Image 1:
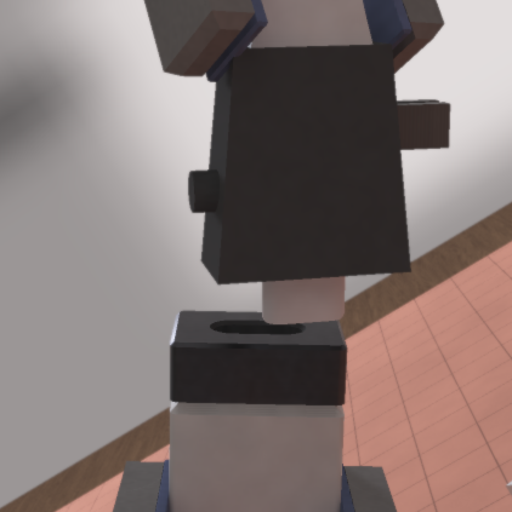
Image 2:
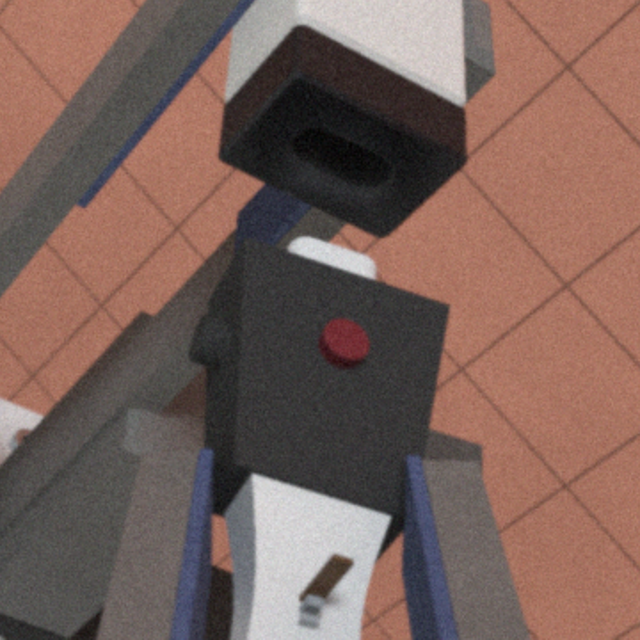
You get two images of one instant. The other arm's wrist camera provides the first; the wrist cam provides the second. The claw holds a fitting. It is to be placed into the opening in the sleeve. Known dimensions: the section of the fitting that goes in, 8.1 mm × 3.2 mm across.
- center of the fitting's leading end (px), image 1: (303, 318)
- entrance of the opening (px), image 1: (258, 327)
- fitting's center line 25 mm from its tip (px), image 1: (303, 55)
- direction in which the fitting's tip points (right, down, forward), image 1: [0.02, 0.97, 0.26]
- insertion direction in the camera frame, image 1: [-0.02, 0.97, 0.24]
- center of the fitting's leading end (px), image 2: (332, 257)
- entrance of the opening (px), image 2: (341, 162)
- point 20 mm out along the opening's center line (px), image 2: (333, 350)
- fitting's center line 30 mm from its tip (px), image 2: (302, 562)
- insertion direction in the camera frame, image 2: [0.08, -0.71, 0.70]
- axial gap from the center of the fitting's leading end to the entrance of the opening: 3.1 mm
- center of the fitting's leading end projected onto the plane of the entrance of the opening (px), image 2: (333, 230)
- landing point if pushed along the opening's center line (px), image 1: (302, 349)

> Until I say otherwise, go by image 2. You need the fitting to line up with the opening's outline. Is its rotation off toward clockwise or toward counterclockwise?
It's off toward counterclockwise.

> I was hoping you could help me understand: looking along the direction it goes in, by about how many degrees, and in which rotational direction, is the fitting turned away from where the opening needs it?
12° counterclockwise

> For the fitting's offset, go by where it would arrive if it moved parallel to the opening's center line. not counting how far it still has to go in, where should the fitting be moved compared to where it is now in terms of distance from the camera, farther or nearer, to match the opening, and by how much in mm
nearer, 8.5 mm

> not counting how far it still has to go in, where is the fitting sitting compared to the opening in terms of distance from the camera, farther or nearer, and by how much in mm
farther, 8.5 mm

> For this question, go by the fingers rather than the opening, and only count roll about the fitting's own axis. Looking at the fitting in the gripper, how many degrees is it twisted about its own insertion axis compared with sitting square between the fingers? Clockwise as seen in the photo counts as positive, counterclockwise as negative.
20°

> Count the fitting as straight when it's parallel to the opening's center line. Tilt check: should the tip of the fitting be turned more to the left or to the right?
left

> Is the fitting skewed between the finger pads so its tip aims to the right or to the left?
right
